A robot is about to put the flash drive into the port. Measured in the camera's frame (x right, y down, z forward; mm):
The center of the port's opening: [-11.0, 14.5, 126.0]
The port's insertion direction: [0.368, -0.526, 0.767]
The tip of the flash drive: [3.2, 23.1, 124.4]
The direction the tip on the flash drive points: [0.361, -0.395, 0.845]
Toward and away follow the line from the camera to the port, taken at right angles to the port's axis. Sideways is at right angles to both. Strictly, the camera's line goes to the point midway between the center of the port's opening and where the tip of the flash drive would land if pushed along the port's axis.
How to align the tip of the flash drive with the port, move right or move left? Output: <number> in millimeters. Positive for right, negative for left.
-16.6
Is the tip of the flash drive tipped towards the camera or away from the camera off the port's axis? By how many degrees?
8.1 deg away
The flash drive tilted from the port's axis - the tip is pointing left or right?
Right
